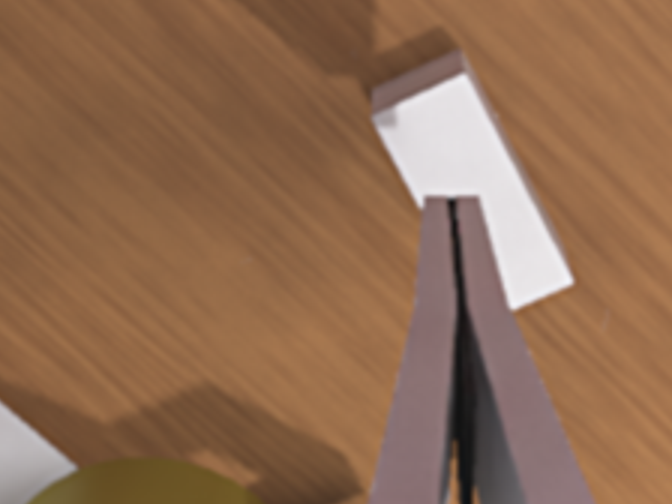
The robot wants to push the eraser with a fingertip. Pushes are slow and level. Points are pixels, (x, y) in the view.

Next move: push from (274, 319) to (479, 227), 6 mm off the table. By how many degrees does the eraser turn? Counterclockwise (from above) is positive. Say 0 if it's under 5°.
22
